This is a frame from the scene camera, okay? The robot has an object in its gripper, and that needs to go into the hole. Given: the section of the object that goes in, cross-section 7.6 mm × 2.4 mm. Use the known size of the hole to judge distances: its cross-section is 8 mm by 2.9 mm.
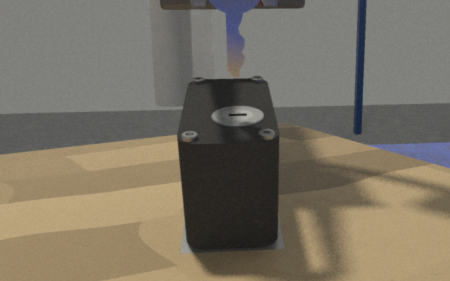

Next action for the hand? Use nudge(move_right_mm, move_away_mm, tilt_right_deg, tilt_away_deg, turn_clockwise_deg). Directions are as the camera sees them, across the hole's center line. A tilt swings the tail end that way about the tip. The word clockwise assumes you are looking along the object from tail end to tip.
nudge(0.0, 0.1, 0, 0, 0)
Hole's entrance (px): [237, 114]
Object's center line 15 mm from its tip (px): [235, 41]
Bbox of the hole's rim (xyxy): [228, 113, 246, 116]
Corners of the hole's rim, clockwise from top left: [228, 113], [246, 113], [246, 115], [228, 116]
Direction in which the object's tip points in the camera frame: [0.00, 0.88, 0.47]
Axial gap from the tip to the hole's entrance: 18 mm
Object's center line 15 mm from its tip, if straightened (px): [235, 41]
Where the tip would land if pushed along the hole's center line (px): [237, 114]
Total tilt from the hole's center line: 0°
